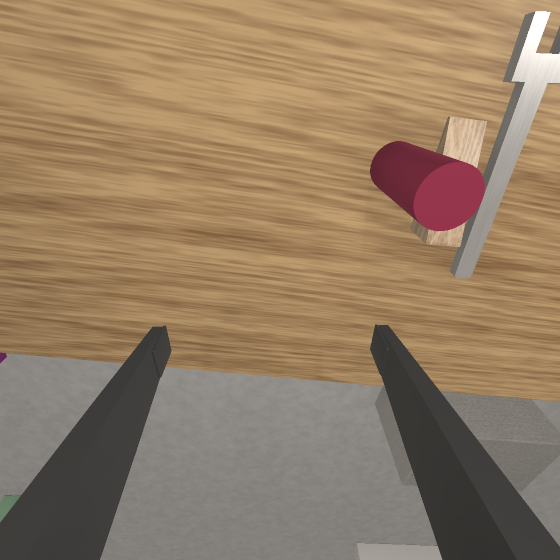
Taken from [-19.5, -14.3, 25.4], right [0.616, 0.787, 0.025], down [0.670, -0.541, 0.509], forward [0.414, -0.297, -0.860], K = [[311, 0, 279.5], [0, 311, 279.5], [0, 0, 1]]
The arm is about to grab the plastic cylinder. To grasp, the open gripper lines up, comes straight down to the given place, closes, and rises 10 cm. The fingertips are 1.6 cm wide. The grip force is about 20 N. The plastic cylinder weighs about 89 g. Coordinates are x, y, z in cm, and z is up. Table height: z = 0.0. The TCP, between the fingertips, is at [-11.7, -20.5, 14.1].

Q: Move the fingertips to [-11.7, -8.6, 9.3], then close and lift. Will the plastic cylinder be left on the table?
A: Yes

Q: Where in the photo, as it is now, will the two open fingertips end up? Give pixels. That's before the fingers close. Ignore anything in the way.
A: [360, 156] and [553, 158]

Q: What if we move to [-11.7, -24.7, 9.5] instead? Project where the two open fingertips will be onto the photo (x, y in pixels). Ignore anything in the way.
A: [144, 322] and [295, 321]

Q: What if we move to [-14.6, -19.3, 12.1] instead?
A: [151, 262] and [353, 262]

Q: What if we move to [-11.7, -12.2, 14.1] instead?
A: [311, 237] and [551, 237]

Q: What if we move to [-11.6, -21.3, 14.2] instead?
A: [159, 350] and [360, 348]

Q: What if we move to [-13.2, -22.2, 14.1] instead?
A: [120, 337] and [325, 336]

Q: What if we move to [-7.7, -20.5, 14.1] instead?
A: [227, 383] and [409, 381]

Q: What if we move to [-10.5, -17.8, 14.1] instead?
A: [229, 325] and [435, 324]

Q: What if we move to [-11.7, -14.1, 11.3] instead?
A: [273, 237] and [467, 238]
